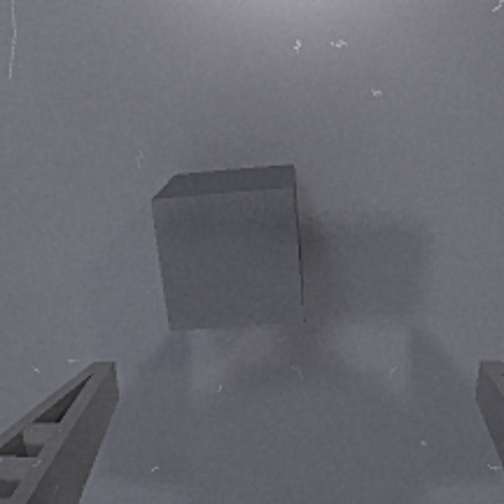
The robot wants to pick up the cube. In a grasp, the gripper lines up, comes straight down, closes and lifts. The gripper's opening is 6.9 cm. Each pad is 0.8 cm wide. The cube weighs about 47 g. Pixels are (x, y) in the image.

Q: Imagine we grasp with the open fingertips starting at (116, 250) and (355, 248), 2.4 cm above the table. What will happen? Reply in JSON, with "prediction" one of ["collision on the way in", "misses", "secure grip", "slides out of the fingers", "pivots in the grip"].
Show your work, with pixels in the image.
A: Way in: clear.
The fingers overlap it by 1.3 cm from their tips.
Width at the pads: 3.7 cm
Once gripped, the pads press on it head-on.
Weight: about 47 g
Center of mass: (234, 242), 0.0 cm horizontally from the middle of where it's gripped
The pads can hold that.
Answer: {"prediction": "secure grip"}
